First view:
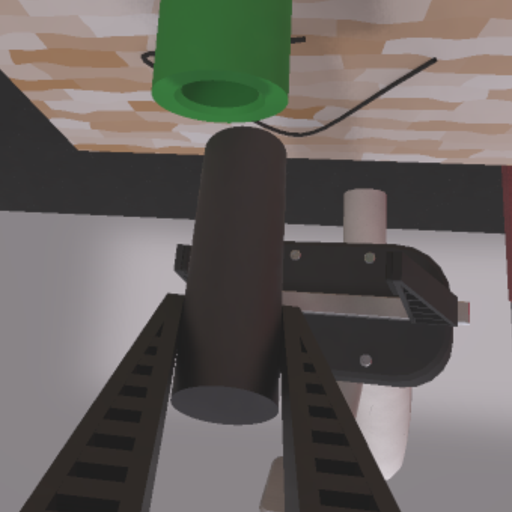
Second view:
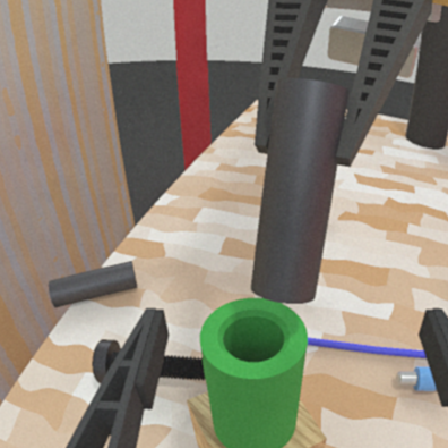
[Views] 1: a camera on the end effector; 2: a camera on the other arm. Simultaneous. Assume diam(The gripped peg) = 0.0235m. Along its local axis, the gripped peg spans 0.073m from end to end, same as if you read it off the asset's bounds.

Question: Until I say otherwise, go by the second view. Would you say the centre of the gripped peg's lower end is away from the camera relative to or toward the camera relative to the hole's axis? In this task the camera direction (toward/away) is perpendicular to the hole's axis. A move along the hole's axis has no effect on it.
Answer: Away

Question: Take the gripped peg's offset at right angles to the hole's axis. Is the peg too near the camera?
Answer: No

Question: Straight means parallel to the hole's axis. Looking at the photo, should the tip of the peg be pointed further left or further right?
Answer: It should be pointed further right.

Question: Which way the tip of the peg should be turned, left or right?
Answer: It should be turned to the right.

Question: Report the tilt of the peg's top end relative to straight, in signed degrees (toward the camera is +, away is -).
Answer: -23°

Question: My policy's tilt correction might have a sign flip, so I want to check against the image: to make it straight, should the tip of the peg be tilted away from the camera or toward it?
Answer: The tip should be tilted away from the camera.

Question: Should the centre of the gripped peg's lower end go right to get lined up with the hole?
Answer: No

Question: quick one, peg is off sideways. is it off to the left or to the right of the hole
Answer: to the right

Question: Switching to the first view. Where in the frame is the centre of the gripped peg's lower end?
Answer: (245, 154)

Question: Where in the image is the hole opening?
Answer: (219, 99)

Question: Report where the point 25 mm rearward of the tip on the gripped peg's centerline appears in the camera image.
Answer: (239, 226)

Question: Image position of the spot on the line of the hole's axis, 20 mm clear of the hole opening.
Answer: (215, 161)

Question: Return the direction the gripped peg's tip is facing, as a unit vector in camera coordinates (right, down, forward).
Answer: [0.10, -0.78, 0.62]

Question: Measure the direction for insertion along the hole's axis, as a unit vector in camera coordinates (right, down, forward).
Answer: [0.07, -0.96, 0.26]

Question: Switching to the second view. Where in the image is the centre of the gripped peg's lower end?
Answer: (283, 291)

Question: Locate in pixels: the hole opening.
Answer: (253, 334)

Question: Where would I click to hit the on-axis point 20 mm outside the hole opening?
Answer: (253, 296)

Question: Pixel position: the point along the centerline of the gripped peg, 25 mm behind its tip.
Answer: (293, 223)

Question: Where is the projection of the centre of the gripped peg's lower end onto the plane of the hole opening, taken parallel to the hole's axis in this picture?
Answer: (280, 328)

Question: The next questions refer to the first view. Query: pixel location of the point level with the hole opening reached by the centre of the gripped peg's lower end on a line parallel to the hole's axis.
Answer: (248, 91)

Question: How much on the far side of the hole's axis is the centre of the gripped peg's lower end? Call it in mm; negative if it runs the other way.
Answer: -6.9
